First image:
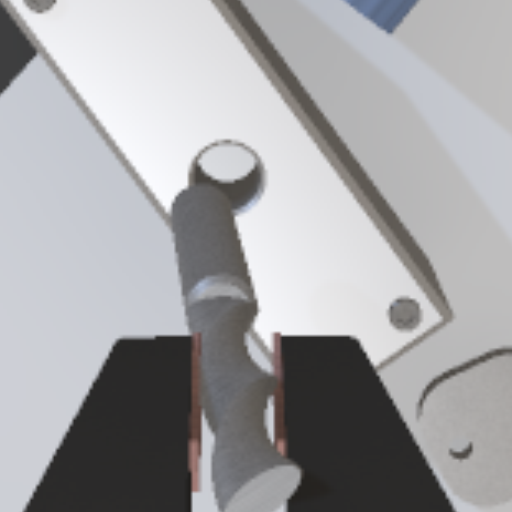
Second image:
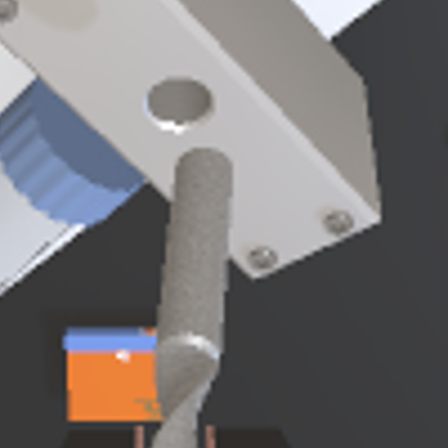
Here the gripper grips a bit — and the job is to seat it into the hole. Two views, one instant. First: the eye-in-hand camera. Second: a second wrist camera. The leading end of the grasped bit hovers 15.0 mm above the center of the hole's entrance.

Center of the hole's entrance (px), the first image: [227, 178]
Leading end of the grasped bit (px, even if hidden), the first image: [200, 212]
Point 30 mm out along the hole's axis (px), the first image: [226, 225]
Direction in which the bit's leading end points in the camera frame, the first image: [-0.06, -0.23, 0.97]
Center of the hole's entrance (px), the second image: [179, 104]
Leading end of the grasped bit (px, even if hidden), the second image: [204, 166]
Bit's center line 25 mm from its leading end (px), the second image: [194, 284]
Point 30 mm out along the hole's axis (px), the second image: [181, 248]
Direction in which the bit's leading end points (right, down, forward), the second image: [0.09, -0.68, 0.73]
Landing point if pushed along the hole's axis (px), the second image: [202, 97]
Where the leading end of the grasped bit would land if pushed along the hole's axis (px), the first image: [202, 189]
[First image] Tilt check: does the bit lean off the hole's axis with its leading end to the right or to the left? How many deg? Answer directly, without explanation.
Left, 5 deg
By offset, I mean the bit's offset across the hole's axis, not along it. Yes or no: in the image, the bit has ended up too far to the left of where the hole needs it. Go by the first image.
Yes
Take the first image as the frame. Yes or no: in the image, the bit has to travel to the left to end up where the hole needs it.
No
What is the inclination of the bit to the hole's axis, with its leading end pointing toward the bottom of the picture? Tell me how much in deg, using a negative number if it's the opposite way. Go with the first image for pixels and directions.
-4
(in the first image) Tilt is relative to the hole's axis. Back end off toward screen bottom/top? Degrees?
Toward screen bottom, 4°
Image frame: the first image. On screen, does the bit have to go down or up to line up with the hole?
Up
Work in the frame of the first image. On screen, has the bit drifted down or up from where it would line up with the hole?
Down
